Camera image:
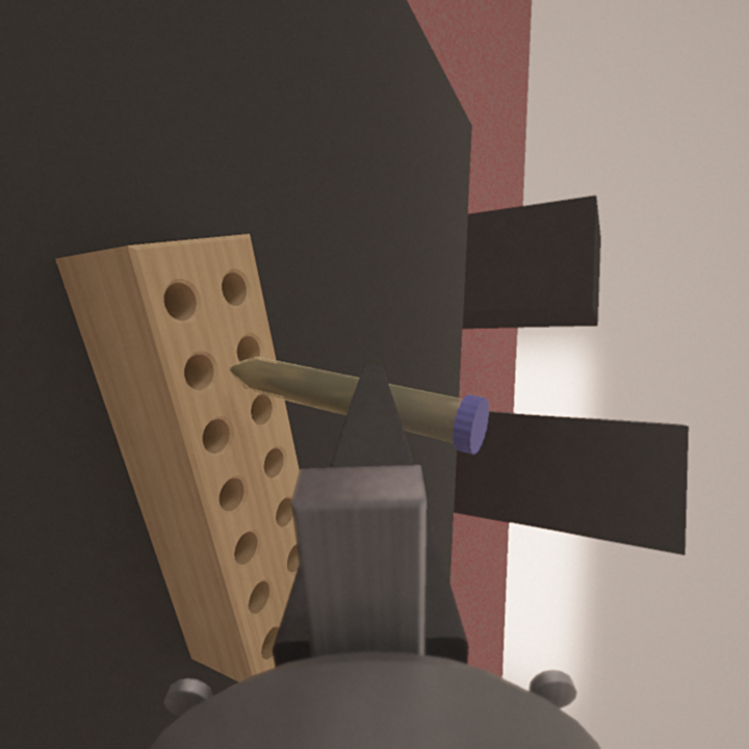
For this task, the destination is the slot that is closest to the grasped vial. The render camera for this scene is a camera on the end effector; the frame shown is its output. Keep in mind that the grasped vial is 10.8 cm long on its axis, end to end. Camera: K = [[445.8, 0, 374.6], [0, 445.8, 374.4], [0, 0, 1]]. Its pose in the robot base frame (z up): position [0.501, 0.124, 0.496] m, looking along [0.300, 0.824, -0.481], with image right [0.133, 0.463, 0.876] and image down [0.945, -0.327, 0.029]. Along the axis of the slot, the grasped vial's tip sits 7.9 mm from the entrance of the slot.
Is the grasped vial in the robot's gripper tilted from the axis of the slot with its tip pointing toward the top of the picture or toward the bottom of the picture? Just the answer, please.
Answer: Up

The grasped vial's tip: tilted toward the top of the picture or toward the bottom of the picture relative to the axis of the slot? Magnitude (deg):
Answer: 8° up

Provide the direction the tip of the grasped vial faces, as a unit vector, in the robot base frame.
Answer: [-0.13, 0.05, -0.99]

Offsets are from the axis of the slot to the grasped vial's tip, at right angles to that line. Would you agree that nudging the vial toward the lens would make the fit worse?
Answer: No

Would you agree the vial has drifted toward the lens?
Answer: No

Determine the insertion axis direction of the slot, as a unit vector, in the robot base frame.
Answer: [0.00, 0.00, -1.00]

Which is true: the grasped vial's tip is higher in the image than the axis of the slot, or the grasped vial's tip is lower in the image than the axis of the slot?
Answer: Higher

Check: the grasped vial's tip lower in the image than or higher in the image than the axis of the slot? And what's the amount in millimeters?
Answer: 1.9 mm higher

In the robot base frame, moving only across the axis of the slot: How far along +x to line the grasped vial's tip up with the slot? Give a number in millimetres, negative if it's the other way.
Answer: -1.4

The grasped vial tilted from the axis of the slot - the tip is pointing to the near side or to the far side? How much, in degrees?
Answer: 0°

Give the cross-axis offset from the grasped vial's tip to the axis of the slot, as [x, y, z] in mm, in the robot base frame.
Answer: [-1.4, -9.1, 0.0]
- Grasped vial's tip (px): (231, 368)
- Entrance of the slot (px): (201, 372)
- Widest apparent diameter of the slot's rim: 36 px
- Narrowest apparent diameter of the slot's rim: 30 px
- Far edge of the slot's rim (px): (216, 372)
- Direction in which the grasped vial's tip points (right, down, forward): [-0.86, -0.17, 0.48]
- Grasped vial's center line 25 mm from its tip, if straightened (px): (277, 370)
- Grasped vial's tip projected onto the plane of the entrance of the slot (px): (218, 368)
